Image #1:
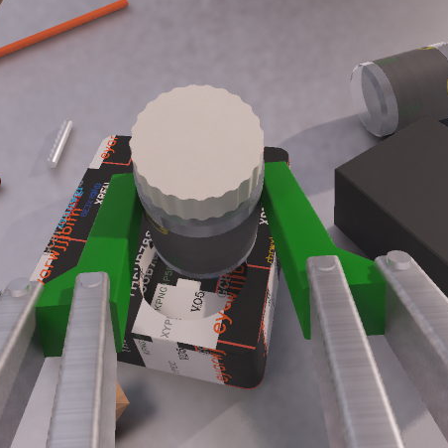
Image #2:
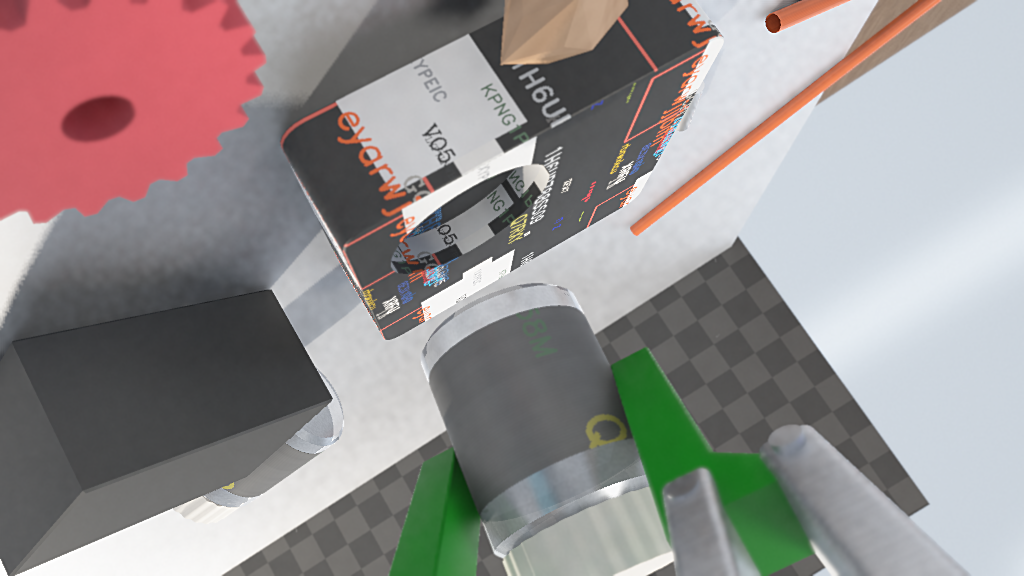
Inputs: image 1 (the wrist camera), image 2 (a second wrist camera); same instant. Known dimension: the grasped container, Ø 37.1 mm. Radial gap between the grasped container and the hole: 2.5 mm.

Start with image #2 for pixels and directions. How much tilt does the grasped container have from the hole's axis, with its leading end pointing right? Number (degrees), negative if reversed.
7
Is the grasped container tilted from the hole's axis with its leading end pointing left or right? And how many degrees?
Right, 7°
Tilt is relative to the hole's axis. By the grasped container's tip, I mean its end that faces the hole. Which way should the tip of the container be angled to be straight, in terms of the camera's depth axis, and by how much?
Toward the camera, 14°
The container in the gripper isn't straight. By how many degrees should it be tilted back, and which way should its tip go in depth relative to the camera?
14°, tip toward the camera
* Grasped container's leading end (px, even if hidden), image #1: (203, 227)
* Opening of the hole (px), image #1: (191, 266)
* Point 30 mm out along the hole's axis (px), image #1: (178, 217)
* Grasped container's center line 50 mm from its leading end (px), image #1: (197, 155)
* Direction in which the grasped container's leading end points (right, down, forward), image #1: [0.07, 0.60, 0.80]
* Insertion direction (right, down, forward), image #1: [0.17, 0.77, 0.61]
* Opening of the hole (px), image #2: (471, 221)
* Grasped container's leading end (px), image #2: (496, 325)
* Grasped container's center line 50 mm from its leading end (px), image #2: (591, 539)
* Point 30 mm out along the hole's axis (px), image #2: (542, 332)
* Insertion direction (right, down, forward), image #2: [-0.53, -0.83, 0.20]
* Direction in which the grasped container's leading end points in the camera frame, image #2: [-0.38, -0.82, 0.43]
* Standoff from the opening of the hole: 23 mm
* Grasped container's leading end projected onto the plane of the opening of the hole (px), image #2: (443, 240)
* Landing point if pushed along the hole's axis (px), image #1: (212, 265)
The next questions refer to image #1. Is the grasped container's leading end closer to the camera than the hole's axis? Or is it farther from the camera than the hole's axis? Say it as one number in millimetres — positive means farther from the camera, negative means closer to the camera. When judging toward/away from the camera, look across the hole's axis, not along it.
-2
